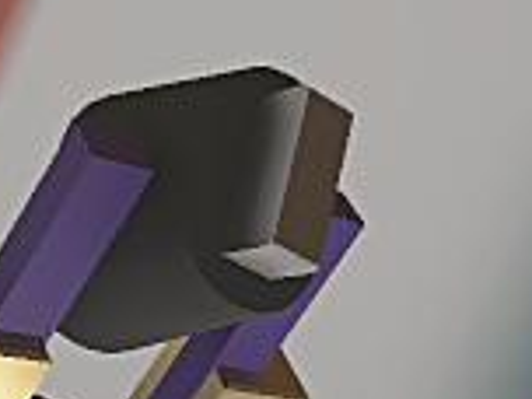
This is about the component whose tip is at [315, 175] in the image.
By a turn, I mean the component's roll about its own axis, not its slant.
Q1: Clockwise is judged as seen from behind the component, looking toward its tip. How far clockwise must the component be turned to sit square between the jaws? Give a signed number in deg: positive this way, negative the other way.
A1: 13
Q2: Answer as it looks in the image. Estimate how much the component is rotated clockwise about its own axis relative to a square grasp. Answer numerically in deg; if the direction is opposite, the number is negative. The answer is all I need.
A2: 13
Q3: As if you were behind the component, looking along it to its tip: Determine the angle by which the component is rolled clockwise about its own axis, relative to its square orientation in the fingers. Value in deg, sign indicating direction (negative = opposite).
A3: -13
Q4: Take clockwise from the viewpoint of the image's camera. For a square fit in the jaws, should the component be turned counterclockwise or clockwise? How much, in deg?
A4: 13 degrees counterclockwise
